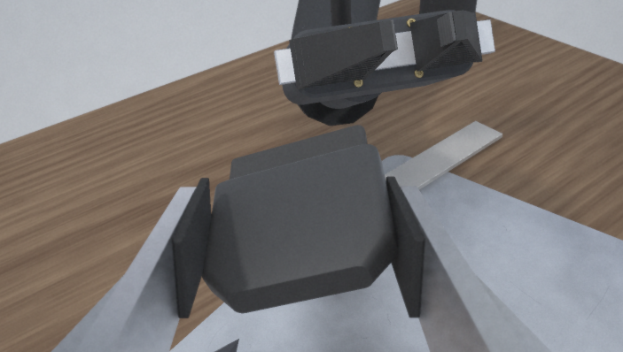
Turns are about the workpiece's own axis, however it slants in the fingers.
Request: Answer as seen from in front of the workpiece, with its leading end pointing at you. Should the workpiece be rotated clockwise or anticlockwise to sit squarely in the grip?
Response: Anticlockwise

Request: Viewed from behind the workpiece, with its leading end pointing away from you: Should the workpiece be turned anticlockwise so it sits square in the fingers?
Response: No

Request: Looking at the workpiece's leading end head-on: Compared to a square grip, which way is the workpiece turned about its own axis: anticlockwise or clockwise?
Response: Clockwise
